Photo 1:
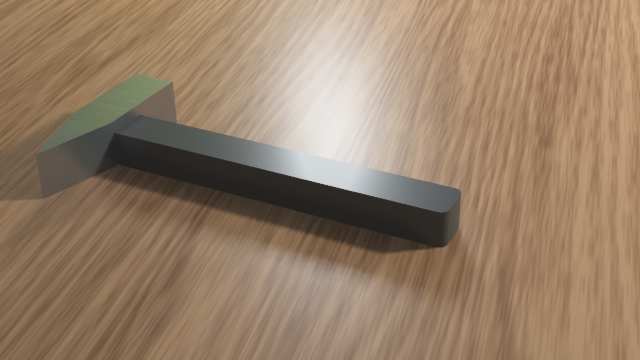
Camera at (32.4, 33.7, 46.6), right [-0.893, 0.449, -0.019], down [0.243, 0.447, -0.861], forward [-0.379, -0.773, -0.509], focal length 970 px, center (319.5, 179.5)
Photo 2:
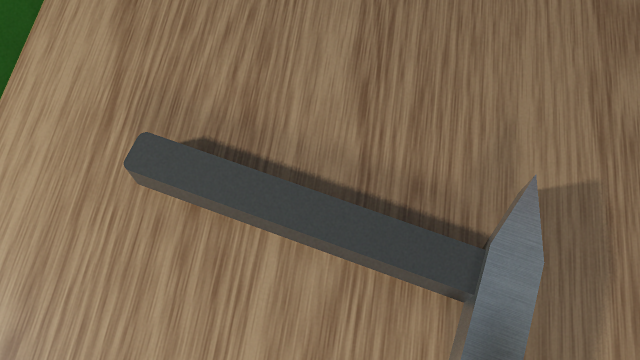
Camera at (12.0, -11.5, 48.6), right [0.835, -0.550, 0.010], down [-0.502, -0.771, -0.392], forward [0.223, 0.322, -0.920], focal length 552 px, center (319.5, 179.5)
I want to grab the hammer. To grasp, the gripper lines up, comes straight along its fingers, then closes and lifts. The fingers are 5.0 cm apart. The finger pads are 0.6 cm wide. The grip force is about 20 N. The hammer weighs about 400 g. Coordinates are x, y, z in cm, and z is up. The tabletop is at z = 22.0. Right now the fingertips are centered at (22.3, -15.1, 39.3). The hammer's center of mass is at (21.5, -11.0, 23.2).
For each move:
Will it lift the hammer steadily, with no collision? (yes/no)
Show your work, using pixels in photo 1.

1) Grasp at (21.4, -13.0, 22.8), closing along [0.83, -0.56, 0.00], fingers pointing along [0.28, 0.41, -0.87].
Open fingertips: (76, 121) and (165, 124)
Their height above the table: 0.8 cm
Way in: clear.
The fingers overlap it by 2.1 cm from their tips.
Width at the pads: 2.8 cm
Once gripped, the pads press on it about 10° from head-on.
Weight: about 400 g
Center of mass: (130, 131)
The pads can hold that.
Answer: yes
